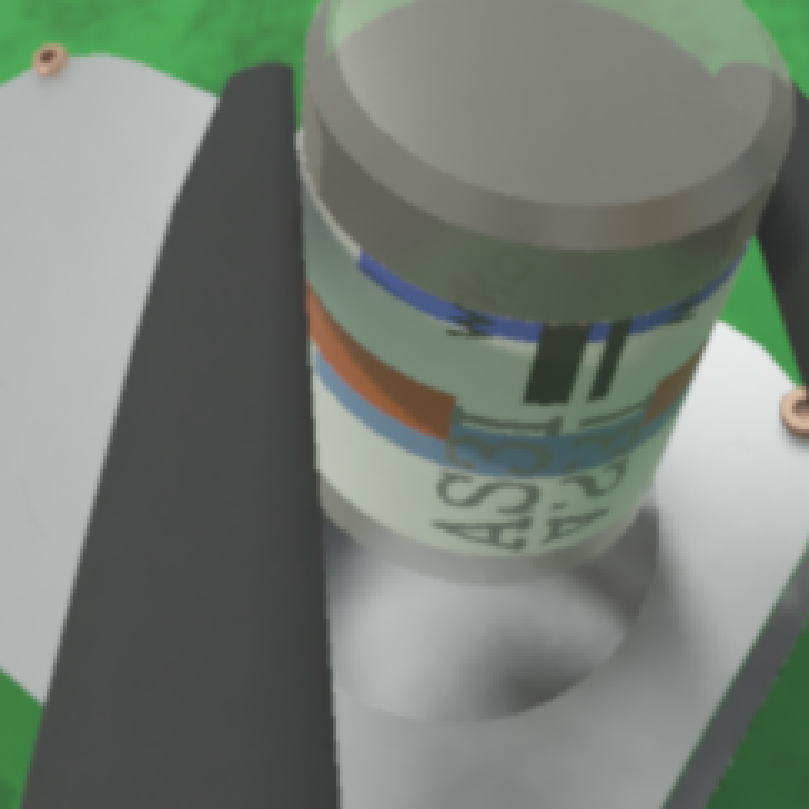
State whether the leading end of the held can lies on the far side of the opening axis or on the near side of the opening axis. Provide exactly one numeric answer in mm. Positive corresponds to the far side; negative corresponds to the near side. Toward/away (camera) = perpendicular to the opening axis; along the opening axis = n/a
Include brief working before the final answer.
Leading end at [464, 424], opening at [452, 516]
Gap along the axis ≈ 11.0 mm
Pushed straight in, it lands at [485, 474]
Its miss has a component of 26.6 px to the far side
Scale that way ≈ 9.52 px/mm
Offset = 26.6 / 9.52 = 2.8 mm
So: 2.8
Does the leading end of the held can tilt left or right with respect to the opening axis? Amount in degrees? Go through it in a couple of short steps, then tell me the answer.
Leading end at [464, 424]
30 mm back along its center line: [510, 218]
If it were straight, that would be at [395, 253]
The difference has a component of 120.9 px right
At about 12.59 px/mm, that's 120.9 / 12.59 = 9.6 mm
Its rear end leans asin(9.6 / 30) = 19° that way, so its leading end points left
So: left, 19°
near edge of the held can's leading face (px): [530, 570]
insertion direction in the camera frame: [0.31, 0.62, 0.72]
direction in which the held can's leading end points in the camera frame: [0.00, 0.71, 0.70]
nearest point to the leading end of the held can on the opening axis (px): [430, 468]
